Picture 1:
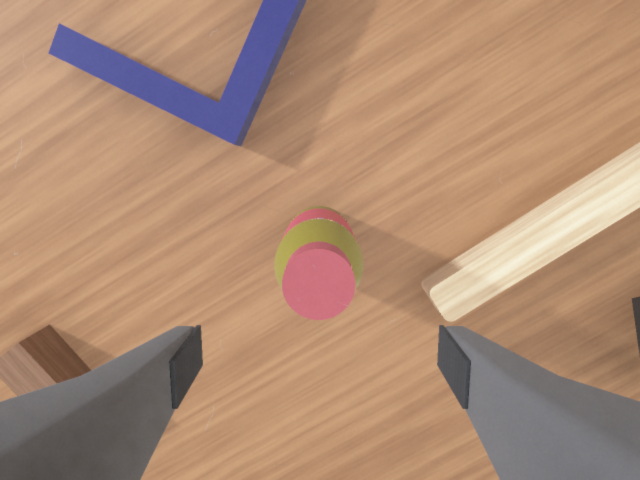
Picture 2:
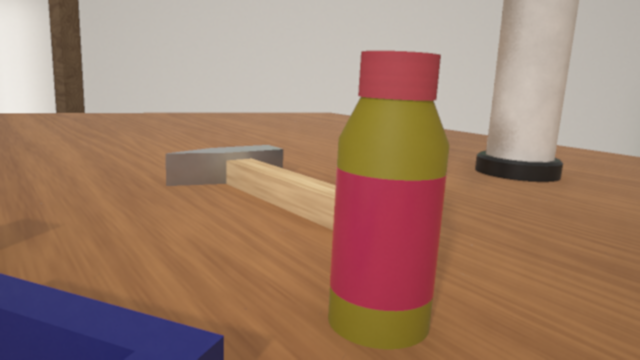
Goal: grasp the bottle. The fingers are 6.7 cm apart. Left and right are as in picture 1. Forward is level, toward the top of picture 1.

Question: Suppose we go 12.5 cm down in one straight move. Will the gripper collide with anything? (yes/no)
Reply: yes
